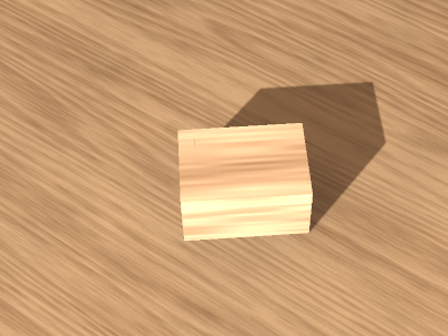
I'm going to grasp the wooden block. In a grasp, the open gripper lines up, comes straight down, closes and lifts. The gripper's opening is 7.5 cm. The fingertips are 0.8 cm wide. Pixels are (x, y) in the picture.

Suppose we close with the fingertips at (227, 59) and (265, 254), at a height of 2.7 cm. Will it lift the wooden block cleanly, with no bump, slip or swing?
No
